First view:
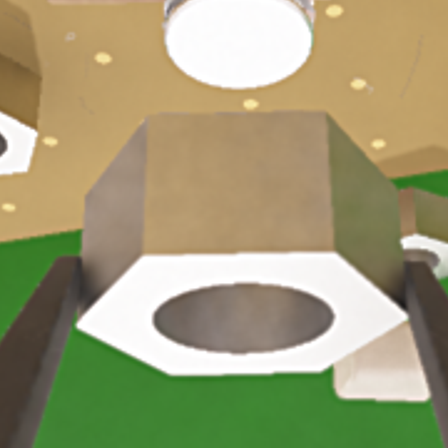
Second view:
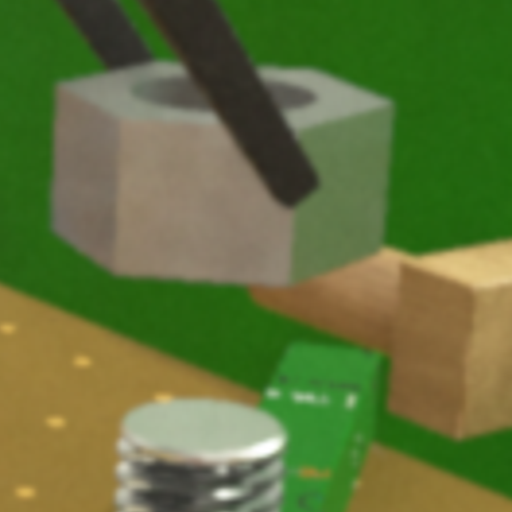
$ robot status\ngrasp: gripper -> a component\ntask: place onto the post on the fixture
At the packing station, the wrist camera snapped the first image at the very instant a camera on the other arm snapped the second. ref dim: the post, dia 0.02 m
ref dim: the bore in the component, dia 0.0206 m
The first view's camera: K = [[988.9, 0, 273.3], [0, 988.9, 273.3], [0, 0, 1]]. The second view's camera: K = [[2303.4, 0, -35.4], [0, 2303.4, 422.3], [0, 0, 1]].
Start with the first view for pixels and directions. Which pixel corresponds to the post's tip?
(239, 43)
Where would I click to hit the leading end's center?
(241, 189)
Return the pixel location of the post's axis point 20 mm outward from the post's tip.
(240, 177)
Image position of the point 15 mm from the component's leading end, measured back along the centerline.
(243, 305)
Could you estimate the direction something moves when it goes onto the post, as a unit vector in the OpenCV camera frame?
[-0.02, -0.90, 0.44]
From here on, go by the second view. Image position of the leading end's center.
(214, 243)
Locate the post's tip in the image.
(202, 425)
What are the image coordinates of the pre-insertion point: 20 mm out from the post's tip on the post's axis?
(212, 258)
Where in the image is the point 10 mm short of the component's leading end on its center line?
(219, 156)
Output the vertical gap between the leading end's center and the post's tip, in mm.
22 mm
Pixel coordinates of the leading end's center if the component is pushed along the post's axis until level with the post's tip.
(203, 425)
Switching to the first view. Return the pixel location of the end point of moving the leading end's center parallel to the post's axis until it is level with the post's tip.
(239, 44)
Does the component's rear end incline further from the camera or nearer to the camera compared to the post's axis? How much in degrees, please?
0°
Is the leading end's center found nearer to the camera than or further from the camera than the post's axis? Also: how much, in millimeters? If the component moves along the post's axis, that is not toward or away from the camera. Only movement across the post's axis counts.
0 mm
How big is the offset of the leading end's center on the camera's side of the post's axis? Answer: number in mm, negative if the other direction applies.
0
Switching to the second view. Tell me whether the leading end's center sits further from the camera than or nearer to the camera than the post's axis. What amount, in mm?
0 mm
